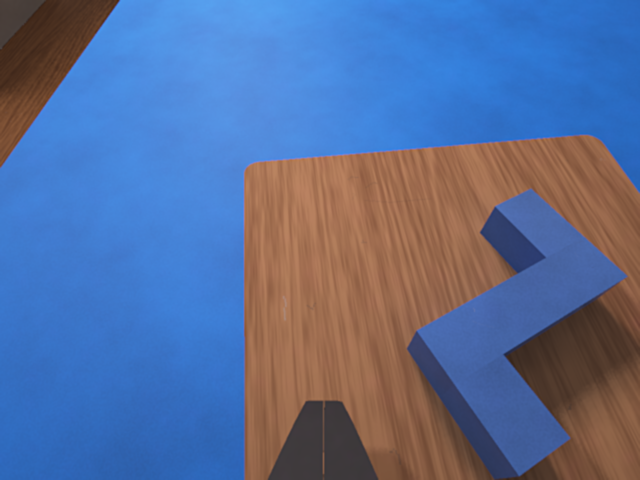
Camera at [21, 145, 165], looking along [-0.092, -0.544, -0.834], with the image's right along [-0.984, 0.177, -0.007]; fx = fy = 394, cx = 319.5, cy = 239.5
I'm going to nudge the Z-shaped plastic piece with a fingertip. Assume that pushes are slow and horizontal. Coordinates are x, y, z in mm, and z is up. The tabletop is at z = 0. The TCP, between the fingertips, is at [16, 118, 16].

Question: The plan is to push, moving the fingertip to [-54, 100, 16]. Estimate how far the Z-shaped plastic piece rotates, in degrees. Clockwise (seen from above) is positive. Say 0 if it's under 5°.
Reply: 0

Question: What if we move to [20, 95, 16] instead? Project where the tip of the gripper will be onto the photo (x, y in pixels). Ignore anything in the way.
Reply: [301, 344]

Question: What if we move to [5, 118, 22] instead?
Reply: [356, 396]

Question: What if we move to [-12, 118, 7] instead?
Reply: [396, 396]

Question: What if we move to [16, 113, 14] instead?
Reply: [321, 391]

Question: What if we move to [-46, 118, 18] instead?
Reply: [490, 372]
